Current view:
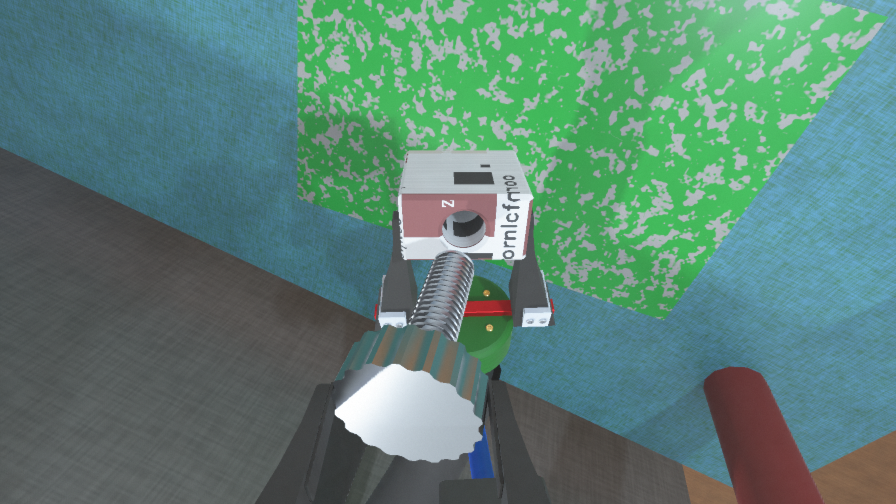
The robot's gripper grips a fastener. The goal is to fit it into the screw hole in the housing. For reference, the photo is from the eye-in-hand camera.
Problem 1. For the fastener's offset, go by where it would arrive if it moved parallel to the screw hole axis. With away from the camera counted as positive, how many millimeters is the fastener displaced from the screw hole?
7.3 mm

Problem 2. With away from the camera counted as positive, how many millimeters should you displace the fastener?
-7.3 mm

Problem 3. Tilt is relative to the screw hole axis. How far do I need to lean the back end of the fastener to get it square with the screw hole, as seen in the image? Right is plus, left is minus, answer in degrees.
12°

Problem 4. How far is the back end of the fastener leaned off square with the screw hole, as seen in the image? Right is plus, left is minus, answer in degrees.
-12°

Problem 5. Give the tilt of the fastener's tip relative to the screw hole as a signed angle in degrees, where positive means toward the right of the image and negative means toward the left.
+12°

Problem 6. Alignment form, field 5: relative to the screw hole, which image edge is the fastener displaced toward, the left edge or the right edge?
Left edge

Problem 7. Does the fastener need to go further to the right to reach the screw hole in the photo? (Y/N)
Y
